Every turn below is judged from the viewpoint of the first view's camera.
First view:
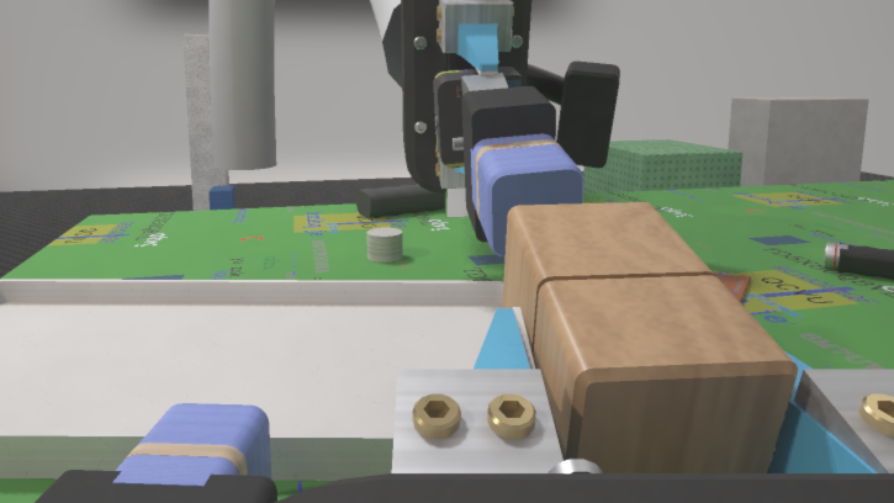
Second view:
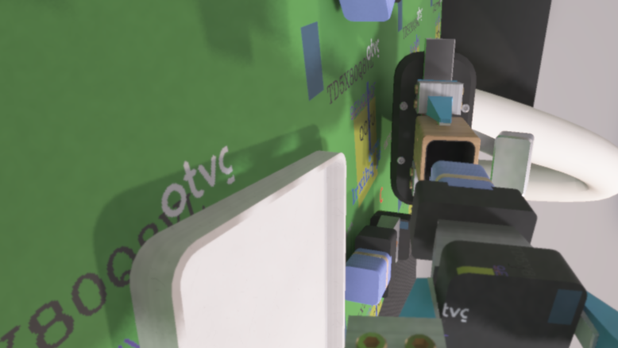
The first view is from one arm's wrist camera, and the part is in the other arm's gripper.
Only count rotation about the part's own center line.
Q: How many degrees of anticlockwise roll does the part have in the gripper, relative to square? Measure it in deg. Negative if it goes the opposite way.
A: 4
